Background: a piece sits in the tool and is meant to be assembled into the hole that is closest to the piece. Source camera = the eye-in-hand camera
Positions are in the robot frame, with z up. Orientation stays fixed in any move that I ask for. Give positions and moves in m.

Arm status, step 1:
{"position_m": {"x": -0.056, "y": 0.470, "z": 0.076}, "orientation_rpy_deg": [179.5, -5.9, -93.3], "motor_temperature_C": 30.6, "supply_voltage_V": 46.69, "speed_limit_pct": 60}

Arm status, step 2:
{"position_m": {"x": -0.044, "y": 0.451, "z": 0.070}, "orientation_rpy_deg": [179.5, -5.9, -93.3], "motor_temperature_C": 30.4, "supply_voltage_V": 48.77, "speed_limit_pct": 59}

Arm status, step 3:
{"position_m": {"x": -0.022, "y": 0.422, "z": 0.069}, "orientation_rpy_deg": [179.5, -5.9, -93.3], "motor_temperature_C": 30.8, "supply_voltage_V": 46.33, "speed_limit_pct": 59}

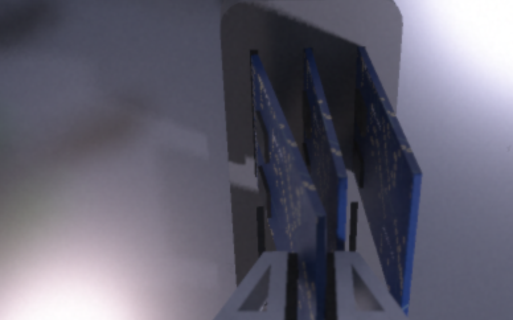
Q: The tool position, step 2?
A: {"x": -0.044, "y": 0.451, "z": 0.070}
